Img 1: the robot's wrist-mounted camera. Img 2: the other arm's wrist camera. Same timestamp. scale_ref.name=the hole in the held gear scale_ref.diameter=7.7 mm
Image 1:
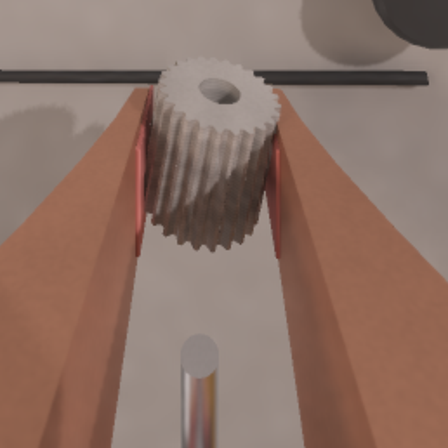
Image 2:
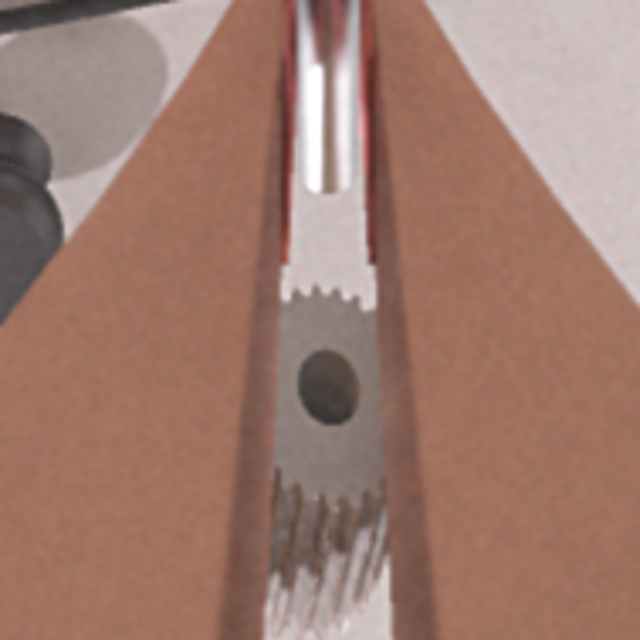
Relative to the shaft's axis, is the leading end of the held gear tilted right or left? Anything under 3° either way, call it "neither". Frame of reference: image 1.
Left
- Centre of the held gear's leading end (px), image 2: (328, 386)
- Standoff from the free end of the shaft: 31.7 mm
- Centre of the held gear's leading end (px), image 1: (199, 194)
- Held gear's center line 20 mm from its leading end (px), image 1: (219, 90)
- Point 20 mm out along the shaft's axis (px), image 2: (328, 306)
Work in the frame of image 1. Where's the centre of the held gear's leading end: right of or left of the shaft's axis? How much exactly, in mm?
0.0 mm
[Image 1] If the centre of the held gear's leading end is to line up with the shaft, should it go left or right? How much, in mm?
0.0 mm
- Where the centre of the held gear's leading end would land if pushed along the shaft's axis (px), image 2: (328, 162)
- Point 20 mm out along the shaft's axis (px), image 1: (199, 254)
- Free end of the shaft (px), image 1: (199, 355)
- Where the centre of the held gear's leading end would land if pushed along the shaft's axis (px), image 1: (199, 355)
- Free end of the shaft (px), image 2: (328, 162)
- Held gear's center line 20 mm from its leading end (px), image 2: (298, 513)
